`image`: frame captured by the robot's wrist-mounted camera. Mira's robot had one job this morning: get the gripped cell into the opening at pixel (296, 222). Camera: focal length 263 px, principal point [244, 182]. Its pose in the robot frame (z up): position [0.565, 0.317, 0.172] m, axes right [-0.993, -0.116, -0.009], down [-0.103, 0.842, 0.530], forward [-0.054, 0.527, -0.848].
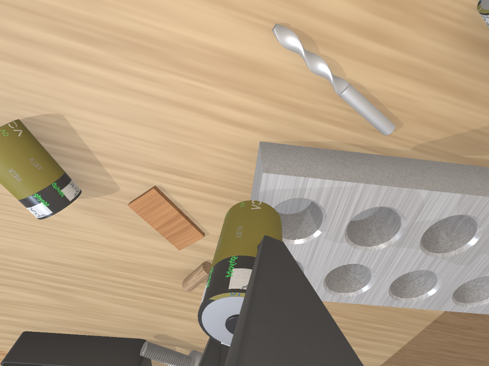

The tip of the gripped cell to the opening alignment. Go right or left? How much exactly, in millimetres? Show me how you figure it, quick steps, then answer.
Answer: Tip at [252, 224], opening at [296, 222]
Gap along the axis ≈ 12.0 mm
Pushed straight in, it lands at [252, 211]
Its miss has a component of 42.1 px left
Scale that way ≈ 1.62 px/mm
Offset = 42.1 / 1.62 = 26.0 mm
Answer: right, 26.0 mm
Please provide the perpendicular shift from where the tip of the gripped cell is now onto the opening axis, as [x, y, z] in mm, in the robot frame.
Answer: [-28.6, 5.3, 0.0]
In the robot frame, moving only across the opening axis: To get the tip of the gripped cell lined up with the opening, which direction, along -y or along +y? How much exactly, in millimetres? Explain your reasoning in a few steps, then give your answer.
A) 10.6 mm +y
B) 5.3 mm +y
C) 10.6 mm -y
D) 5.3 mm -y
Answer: Move right ≈ 26.0 mm, along [-0.96, -0.28, 0.00]
Move farther from the camera ≈ 13.1 mm, along [-0.28, 0.96, 0.00]
y: 26.0 × -0.28 + 13.1 × 0.96 = 5.3 mm
Answer: B
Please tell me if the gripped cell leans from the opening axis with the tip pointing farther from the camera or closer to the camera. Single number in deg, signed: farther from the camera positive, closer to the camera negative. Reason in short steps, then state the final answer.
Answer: If it were straight, the gripped cell would be seen about 41° from end-on
It's seen about 37° from end-on
Its rear end leans 41 - 37 = 4° closer to the camera, so its tip points farther from the camera
Answer: 4
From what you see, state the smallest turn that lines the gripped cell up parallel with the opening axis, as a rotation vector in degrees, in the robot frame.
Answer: [-3, -6, 0]
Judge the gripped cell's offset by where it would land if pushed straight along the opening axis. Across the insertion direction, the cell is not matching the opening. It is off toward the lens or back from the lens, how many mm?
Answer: Toward the lens, 13.1 mm.
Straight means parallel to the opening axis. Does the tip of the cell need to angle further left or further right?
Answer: Further left
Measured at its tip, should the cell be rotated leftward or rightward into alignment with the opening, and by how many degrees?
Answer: Leftward, 5°
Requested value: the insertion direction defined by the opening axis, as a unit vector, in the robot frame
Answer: [0.00, 0.00, -1.00]
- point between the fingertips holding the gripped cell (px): [249, 277]
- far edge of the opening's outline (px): [298, 241]
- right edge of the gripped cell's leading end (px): [281, 222]
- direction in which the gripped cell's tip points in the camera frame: [0.10, -0.47, 0.88]
